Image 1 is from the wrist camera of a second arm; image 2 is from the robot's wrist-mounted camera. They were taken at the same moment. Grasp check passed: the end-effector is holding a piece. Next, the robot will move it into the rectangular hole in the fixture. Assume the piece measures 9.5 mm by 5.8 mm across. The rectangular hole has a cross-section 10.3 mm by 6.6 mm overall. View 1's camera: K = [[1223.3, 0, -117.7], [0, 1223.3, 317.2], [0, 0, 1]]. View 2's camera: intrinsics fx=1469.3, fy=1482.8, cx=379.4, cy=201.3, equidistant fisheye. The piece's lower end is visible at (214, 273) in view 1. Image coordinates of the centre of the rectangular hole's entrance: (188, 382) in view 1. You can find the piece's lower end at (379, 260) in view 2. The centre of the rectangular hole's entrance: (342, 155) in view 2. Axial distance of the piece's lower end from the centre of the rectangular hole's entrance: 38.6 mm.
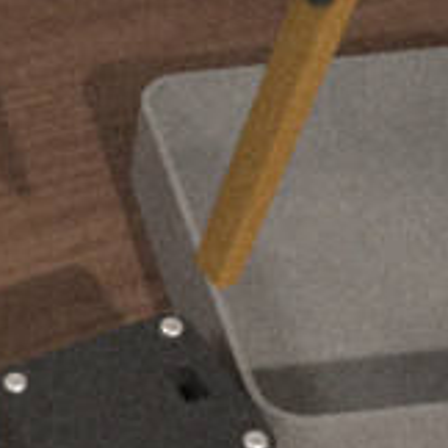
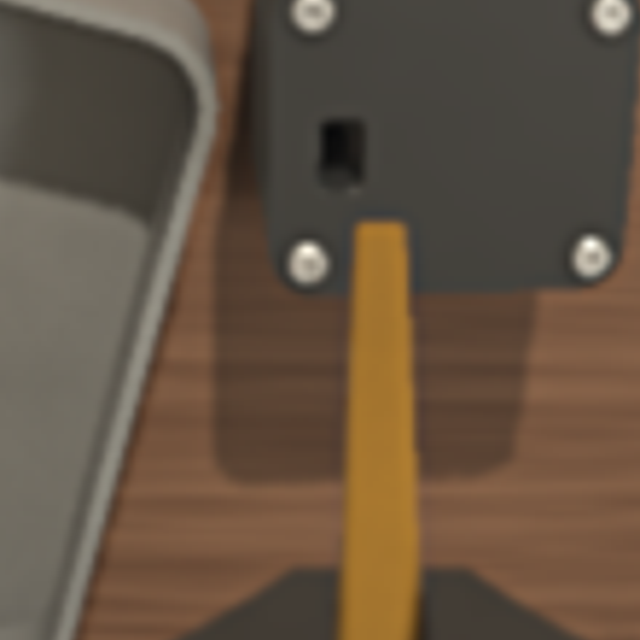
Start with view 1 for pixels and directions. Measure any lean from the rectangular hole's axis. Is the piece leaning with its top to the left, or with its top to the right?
Top to the right

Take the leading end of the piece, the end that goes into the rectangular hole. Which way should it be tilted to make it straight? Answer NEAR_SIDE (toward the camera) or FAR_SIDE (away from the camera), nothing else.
FAR_SIDE

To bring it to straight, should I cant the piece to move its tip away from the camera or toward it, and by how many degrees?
Tip away from the camera, 5°

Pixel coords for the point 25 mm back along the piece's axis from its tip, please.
(250, 183)

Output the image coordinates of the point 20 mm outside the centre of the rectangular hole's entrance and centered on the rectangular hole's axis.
(201, 328)

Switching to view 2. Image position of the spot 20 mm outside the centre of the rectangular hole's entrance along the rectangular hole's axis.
(359, 205)

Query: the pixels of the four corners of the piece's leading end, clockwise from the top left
(360, 227), (399, 227), (399, 293), (360, 293)

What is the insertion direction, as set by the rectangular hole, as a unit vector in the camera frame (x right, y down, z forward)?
[-0.13, -0.35, 0.93]

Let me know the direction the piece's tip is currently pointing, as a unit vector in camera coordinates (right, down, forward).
[0.00, -0.34, 0.94]

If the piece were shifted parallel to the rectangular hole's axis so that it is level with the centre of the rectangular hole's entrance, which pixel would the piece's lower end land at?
(343, 154)

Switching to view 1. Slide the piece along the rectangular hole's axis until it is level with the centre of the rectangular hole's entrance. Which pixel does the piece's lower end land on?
(188, 383)

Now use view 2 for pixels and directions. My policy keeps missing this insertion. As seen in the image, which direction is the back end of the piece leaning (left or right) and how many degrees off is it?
Left, 7 degrees

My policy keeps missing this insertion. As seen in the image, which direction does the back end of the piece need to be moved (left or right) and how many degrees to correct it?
Right, 7 degrees
